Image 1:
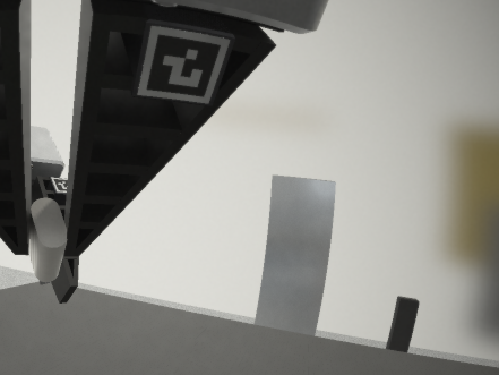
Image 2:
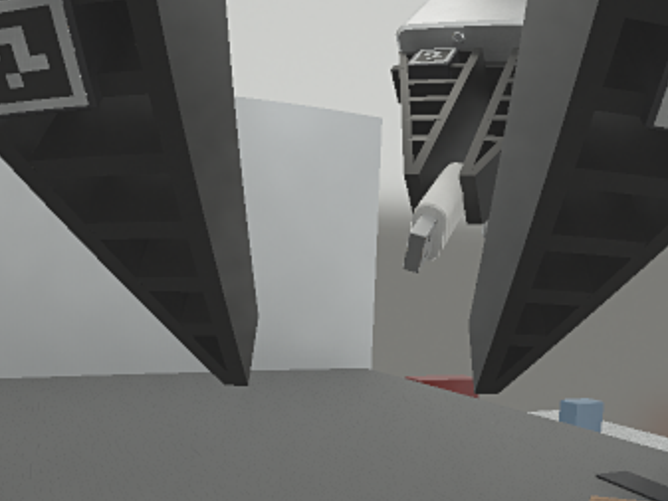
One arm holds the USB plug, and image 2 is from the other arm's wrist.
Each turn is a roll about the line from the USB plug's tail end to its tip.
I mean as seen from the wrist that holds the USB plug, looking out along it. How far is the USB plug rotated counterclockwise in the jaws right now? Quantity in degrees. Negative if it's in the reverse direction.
17
